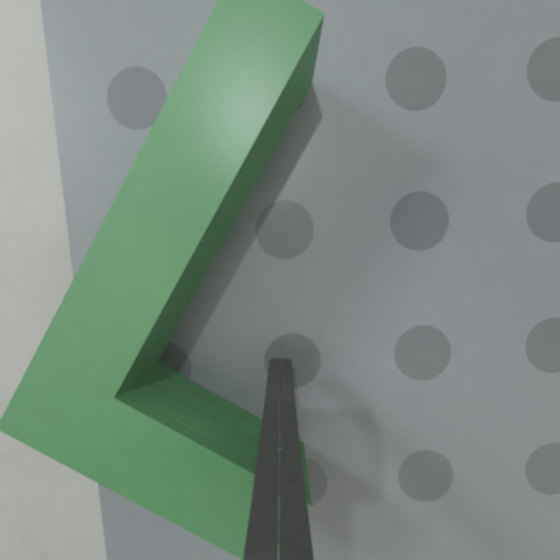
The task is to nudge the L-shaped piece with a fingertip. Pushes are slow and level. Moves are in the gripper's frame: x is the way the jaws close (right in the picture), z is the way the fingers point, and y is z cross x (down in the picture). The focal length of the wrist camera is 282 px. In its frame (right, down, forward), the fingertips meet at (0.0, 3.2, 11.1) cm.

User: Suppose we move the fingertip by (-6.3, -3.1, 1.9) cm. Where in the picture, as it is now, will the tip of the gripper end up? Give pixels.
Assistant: (118, 267)

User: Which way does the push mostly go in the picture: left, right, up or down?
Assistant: left

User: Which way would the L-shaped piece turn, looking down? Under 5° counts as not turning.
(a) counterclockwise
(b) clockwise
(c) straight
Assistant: c

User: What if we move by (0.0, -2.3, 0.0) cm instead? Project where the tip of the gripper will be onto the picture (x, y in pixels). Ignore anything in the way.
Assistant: (280, 319)

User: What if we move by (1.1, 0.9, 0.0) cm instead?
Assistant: (307, 375)
